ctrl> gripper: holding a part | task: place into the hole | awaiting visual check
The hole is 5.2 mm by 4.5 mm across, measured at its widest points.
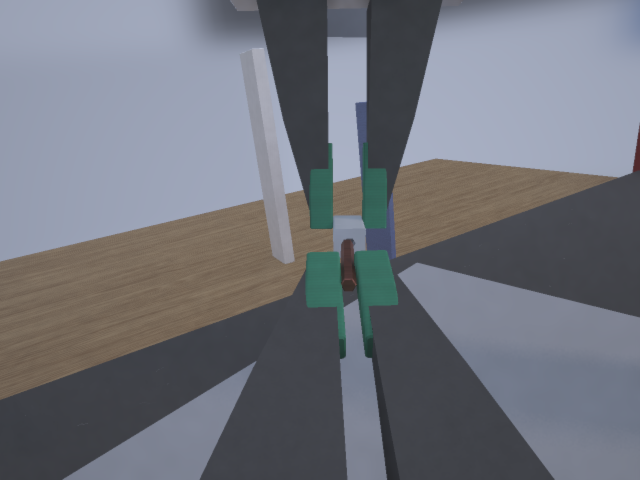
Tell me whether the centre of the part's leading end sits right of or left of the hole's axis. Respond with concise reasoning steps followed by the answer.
Tip at (347, 244), hole at (349, 243)
Gap along the axis ≈ 19.6 mm
Pushed straight in, it lands at (345, 230)
Its miss has a component of 2.4 px left
Scale that way ≈ 2.33 px/mm
Offset = 2.4 / 2.33 = 1.0 mm
Final answer: Left

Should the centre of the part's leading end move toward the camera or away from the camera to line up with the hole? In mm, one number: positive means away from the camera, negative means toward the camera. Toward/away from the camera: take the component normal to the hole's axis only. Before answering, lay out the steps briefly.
Tip at (347, 244), hole at (349, 243)
Gap along the axis ≈ 19.6 mm
Pushed straight in, it lands at (345, 230)
Its miss has a component of 13.6 px toward the camera
Scale that way ≈ 2.23 px/mm
Offset = 13.6 / 2.23 = 6.1 mm
Final answer: 6.1
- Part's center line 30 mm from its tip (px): (348, 273)
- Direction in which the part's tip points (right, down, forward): [0.05, -0.30, 0.95]
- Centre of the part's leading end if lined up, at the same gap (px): (351, 258)
